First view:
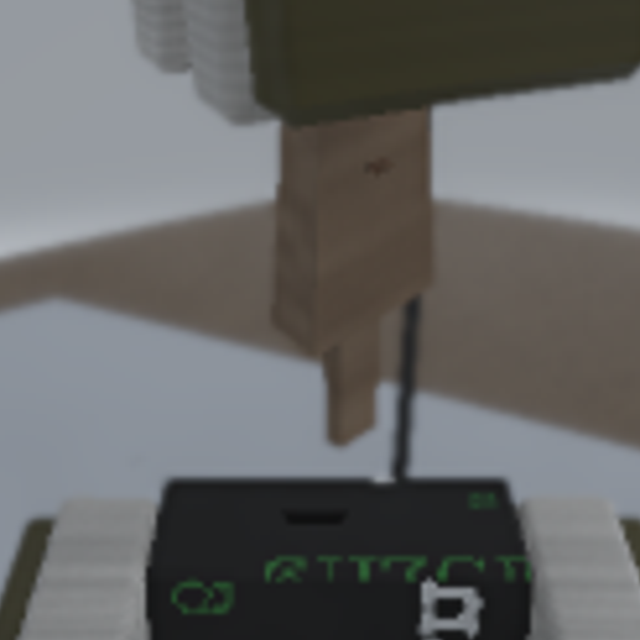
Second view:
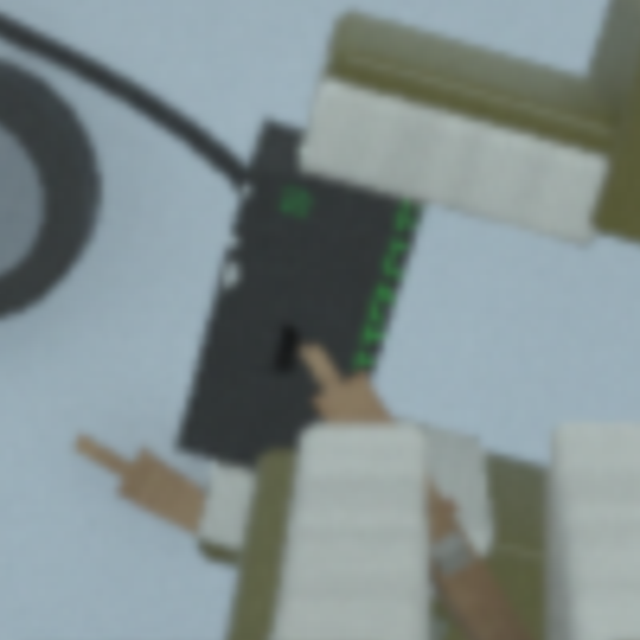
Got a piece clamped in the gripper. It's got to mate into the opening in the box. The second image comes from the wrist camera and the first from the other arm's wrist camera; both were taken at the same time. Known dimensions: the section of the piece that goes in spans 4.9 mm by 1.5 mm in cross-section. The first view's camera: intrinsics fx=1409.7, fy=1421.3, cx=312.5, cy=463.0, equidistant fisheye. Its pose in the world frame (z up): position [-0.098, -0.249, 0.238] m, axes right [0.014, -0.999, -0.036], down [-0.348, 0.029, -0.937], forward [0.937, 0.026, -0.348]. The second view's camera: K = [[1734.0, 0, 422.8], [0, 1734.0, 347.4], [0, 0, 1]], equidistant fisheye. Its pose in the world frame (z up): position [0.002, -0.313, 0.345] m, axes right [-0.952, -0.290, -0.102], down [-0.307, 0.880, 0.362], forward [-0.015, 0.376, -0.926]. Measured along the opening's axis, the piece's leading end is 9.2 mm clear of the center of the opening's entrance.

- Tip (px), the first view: [353, 433]
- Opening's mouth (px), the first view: [315, 518]
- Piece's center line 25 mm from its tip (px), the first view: [355, 177]
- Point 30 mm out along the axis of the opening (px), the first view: [315, 170]
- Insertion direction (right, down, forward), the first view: [0.00, 0.89, 0.45]
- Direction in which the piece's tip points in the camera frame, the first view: [0.02, 0.68, 0.74]
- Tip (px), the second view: [319, 365]
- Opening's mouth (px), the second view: [287, 351]
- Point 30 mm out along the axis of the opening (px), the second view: [264, 486]
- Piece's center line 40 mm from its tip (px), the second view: [485, 615]
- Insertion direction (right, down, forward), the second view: [-0.01, -0.36, 0.93]
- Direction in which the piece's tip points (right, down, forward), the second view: [-0.35, -0.44, 0.83]
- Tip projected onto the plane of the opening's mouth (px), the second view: [323, 330]
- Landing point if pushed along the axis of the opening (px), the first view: [352, 534]
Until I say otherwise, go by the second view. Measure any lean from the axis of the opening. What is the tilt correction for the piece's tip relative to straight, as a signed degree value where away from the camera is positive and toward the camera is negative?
+4°
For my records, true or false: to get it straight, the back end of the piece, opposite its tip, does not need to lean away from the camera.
True
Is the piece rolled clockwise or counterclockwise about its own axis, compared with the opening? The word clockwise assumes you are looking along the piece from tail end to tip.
Counterclockwise
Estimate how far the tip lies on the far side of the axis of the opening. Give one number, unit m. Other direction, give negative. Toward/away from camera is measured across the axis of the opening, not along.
-0.003
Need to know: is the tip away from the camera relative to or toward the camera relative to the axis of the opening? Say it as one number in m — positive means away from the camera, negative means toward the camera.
-0.003
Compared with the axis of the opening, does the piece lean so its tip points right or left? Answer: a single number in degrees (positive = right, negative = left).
-21
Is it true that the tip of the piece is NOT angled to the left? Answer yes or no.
no
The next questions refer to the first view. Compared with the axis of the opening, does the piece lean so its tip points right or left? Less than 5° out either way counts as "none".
none
